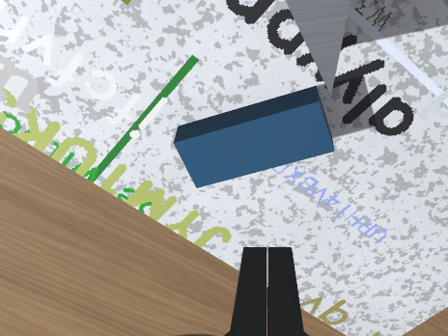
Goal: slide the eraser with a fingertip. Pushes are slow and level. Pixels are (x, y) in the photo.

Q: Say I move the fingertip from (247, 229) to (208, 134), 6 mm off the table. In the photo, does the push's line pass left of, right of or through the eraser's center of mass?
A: Left of it

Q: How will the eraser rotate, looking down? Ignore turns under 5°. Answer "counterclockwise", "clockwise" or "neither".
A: clockwise
